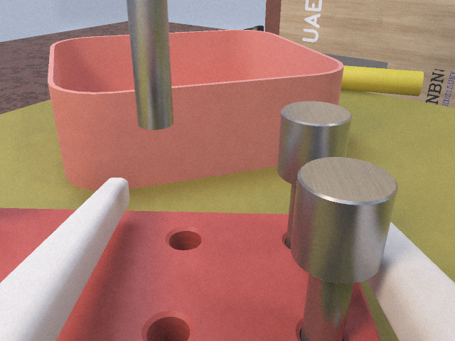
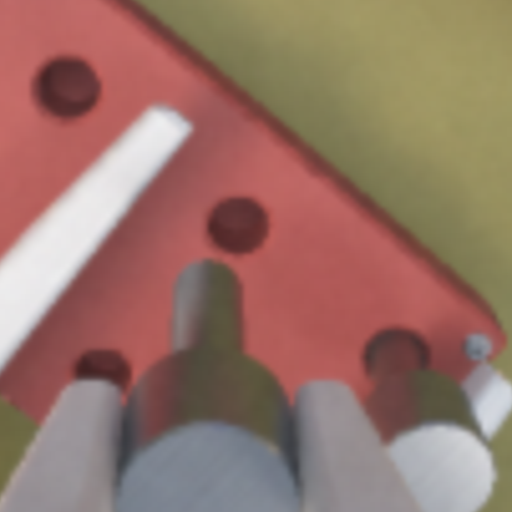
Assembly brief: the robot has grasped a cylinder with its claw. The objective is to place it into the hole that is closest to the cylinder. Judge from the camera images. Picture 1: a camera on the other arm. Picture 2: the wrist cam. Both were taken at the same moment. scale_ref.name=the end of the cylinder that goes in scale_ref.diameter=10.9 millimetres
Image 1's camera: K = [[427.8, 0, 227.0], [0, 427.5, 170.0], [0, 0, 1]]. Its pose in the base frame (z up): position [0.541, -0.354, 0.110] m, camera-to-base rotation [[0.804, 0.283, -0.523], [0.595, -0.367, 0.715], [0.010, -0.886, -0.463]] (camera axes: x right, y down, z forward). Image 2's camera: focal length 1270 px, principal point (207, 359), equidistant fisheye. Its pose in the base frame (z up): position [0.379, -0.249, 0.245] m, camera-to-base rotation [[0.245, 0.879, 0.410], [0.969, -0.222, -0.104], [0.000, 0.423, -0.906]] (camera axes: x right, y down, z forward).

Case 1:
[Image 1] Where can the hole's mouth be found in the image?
(185, 237)
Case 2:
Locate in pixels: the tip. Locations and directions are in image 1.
(155, 123)
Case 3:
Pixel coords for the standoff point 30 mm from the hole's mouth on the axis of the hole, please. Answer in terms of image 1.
(181, 162)
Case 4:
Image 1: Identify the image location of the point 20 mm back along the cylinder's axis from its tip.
(151, 57)
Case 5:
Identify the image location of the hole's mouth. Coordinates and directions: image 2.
(239, 228)
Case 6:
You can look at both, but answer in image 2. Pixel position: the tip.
(207, 292)
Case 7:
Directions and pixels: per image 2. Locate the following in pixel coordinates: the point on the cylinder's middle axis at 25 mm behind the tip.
(207, 360)
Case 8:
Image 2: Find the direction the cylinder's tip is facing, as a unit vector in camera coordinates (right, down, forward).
[0.00, -0.42, 0.91]
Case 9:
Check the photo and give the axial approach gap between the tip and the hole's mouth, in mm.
43.4
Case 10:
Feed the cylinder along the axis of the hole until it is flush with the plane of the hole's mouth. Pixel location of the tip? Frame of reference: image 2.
(207, 205)
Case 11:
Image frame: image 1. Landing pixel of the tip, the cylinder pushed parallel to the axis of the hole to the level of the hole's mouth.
(164, 238)
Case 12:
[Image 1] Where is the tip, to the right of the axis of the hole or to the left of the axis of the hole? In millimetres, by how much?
7.4 mm left
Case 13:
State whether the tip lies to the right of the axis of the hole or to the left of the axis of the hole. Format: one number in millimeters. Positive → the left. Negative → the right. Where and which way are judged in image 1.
7.4
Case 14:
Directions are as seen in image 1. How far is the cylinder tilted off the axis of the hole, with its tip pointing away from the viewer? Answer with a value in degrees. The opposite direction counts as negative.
0.0
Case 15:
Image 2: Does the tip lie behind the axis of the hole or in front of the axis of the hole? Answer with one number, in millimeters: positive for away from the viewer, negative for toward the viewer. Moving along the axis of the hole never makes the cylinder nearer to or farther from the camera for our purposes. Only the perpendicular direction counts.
-4.7
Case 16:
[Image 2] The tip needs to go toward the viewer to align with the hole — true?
no
